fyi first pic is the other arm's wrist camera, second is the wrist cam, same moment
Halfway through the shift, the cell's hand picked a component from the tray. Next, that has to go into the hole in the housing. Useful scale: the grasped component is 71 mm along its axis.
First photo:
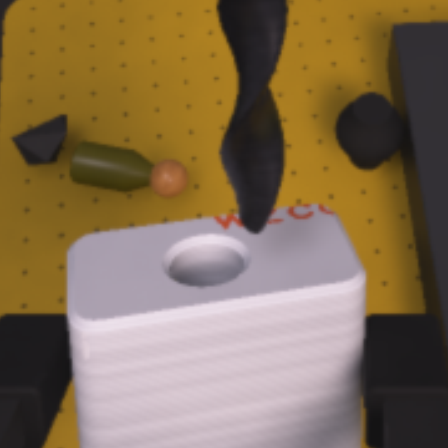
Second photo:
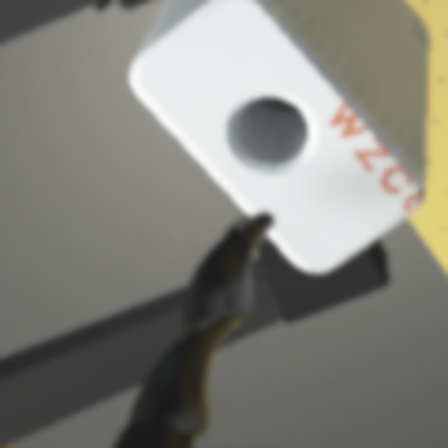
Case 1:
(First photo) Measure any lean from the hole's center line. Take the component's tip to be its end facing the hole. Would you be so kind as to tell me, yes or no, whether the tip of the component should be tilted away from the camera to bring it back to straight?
No
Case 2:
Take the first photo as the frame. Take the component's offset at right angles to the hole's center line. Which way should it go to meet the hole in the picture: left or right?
Left
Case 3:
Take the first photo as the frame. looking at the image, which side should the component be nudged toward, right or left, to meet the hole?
left
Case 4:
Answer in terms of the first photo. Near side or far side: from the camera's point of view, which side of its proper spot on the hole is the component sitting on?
Near side
